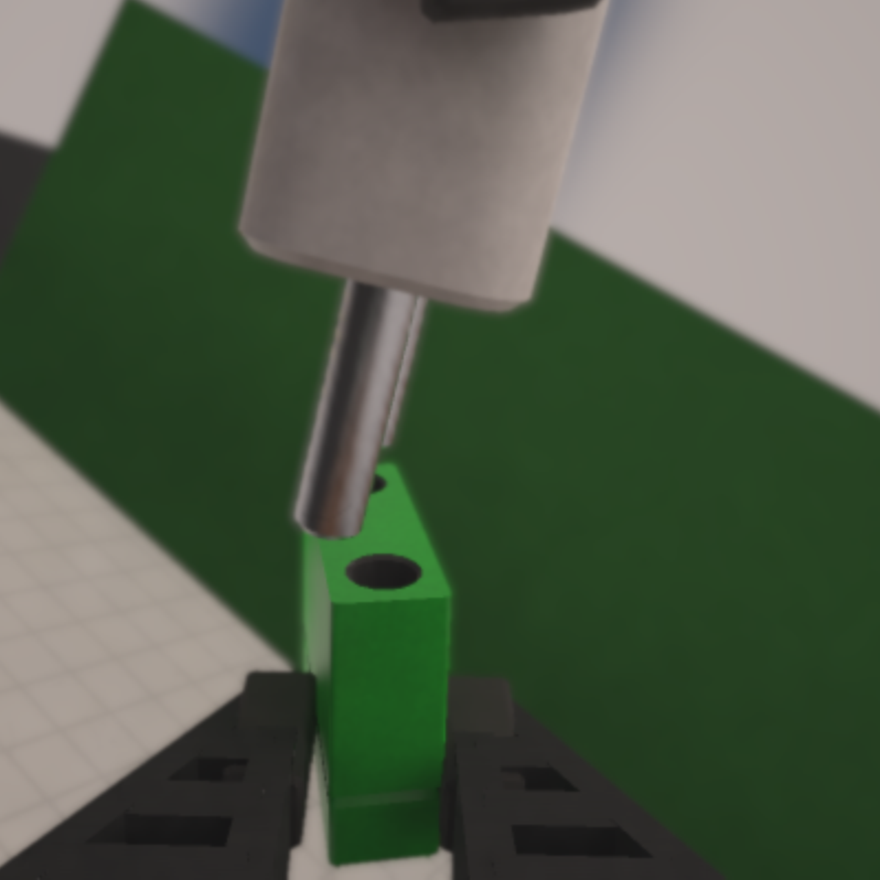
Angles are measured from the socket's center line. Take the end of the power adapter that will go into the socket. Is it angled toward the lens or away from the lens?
Toward the lens
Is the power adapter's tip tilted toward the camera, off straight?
Yes.
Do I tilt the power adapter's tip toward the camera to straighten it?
No.
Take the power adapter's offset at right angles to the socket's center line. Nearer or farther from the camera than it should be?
nearer
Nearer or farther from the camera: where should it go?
farther
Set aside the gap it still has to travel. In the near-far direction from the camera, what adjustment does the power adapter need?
Move it farther from the camera.
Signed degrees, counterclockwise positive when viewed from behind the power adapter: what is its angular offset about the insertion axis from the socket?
-16
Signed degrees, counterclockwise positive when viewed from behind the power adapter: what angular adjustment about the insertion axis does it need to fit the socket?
+16
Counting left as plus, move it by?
-1.6 mm
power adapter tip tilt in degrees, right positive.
-12
